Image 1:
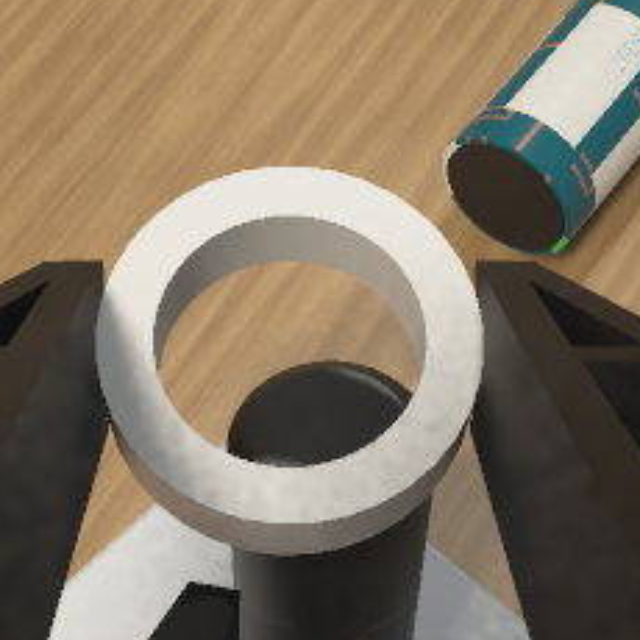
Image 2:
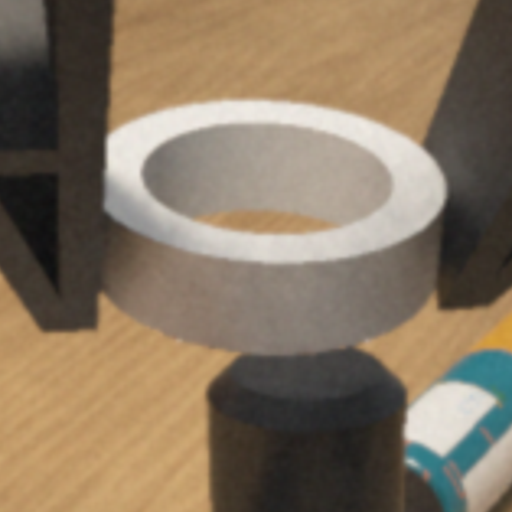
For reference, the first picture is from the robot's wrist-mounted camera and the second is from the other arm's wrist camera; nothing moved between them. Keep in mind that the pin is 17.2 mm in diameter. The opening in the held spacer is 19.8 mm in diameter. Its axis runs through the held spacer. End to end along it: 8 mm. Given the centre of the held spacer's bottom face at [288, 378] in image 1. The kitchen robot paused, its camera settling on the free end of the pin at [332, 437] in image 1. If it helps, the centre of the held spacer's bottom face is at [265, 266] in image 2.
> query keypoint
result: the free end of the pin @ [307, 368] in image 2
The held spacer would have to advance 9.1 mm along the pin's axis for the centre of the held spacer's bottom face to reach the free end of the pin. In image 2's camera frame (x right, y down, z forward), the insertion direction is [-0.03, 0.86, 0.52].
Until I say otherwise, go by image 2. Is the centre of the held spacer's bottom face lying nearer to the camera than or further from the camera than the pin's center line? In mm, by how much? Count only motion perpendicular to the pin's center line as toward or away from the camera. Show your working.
Image 2: leading end at [265, 266], pin at [307, 368]
Image 1: leading end at [288, 378], pin at [332, 437]
Let g be the gap along the axis, d the offset away from image 2's camera, and s the offset to the right in image 2
s ≈ -3.4 mm
In image 2 it looks 8.2 mm out along the axis: 0.93 g + 0.38 d = 8.2
In image 1 it looks 4.3 mm out along the axis: 0.5 g + 0.86 d - 0.11 s = 4.3
Solving: g = 9.1 mm, d = -0.7 mm
Final answer: 0.7 mm nearer

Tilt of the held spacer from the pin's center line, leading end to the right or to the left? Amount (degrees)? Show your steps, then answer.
Leading end at [265, 266]
10 mm back along its center line: [268, 150]
If it were straight, that would be at [263, 142]
The difference has a component of 5.1 px to the right
At about 12.89 px/mm, that's 5.1 / 12.89 = 0.4 mm
Its top leans asin(0.4 / 10) = 2° that way, so its leading end points to the left
Final answer: 2 degrees left

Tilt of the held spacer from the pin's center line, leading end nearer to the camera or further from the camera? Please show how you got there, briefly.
Leading end at [265, 266]
10 mm back along its center line: [268, 150]
If it were straight, that would be at [263, 142]
The difference has a component of 5.8 px nearer to the camera
At about 3.41 px/mm, that's 5.8 / 3.41 = 1.7 mm
Its top leans asin(1.7 / 10) = 10° that way, so its leading end points further from the camera
Final answer: Further
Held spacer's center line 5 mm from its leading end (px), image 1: [289, 353]
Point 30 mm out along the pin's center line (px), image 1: [341, 211]
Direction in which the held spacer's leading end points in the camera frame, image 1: [-0.01, 0.38, 0.92]
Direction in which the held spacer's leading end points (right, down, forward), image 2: [-0.08, 0.76, 0.65]
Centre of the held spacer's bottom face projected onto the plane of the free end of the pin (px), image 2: [266, 371]
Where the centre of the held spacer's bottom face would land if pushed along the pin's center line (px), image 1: [288, 438]

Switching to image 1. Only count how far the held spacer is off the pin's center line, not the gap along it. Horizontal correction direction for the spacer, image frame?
right

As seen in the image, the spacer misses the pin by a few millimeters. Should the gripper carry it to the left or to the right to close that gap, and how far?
To the right, 3.5 mm
